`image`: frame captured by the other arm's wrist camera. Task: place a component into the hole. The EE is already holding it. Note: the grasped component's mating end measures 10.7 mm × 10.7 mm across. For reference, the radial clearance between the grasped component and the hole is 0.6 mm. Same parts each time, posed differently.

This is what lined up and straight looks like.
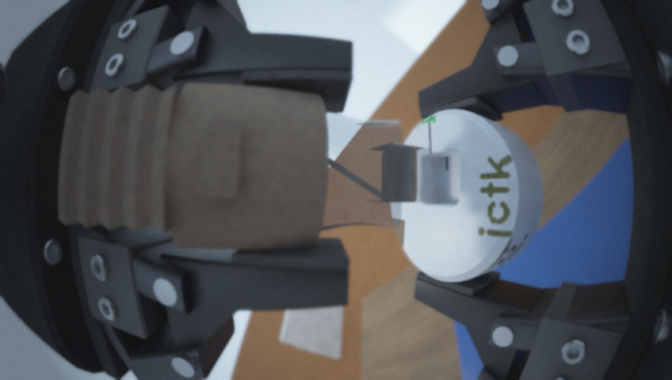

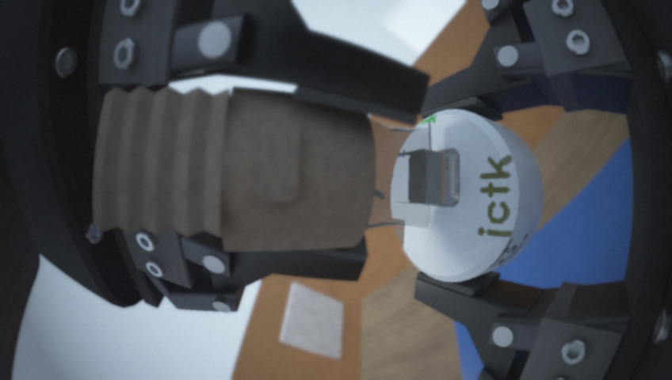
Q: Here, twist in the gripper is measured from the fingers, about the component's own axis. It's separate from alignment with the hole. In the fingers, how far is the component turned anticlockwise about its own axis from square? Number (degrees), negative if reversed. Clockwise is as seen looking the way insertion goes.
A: 31

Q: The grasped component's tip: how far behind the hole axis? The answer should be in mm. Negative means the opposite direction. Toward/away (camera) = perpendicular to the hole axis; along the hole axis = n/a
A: -0.2
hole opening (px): (438, 178)
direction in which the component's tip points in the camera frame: [0.92, 0.03, 0.38]
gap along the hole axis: 0.2 mm

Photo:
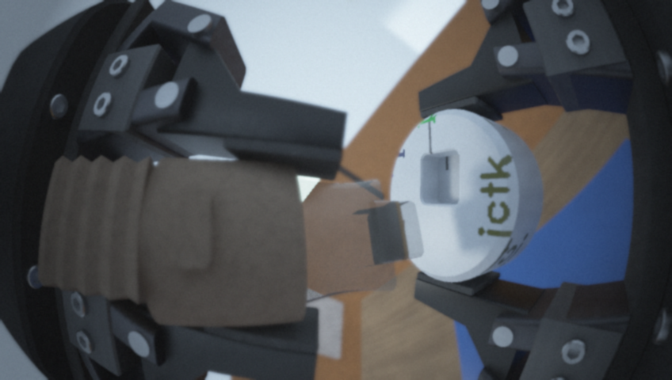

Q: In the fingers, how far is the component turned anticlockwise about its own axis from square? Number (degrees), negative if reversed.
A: 16

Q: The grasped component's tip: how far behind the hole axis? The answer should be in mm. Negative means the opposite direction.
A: -0.6
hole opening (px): (438, 178)
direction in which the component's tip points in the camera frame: [0.92, 0.03, 0.38]
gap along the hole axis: 10.8 mm

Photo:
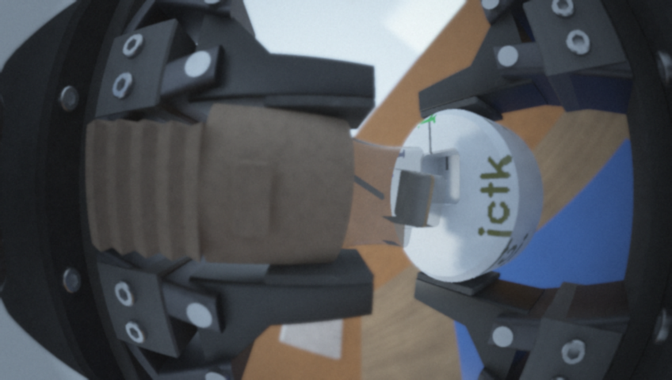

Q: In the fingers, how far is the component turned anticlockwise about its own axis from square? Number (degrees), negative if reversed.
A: -9

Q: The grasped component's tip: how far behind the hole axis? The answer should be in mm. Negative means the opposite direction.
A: 0.2
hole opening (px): (438, 178)
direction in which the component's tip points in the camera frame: [0.93, 0.06, 0.35]
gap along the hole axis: 3.1 mm

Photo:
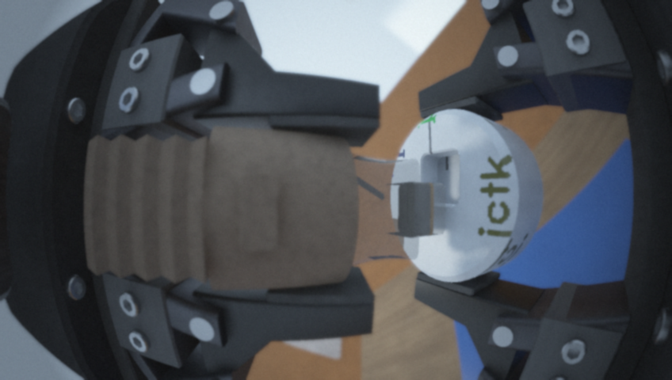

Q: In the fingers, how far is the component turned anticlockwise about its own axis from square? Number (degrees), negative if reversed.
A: 2

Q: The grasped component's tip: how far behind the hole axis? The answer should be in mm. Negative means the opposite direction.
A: 0.4
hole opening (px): (438, 178)
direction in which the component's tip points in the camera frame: [0.92, 0.03, 0.38]
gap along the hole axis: 2.5 mm

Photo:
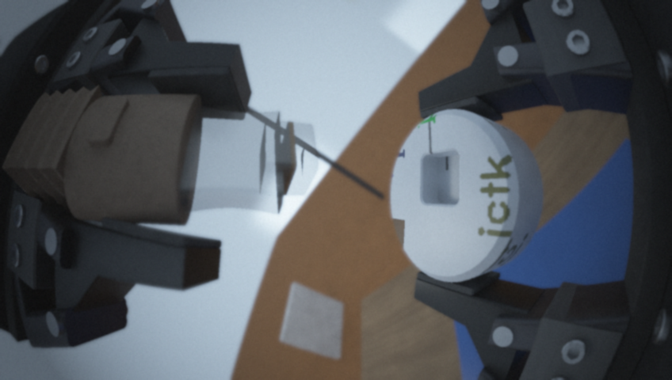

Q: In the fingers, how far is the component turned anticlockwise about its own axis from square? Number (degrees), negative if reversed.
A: 18

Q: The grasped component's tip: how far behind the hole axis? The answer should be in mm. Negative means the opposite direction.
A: 5.9
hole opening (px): (438, 178)
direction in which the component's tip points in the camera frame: [0.92, 0.03, 0.38]
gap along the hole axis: 28.6 mm

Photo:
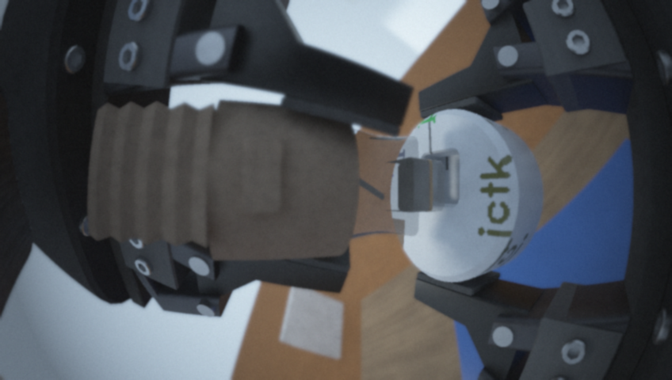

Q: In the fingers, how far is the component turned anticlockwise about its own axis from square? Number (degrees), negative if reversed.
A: 29

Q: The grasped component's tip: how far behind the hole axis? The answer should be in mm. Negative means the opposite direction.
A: 1.1
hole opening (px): (438, 178)
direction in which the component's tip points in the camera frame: [0.92, 0.03, 0.38]
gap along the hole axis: 2.1 mm
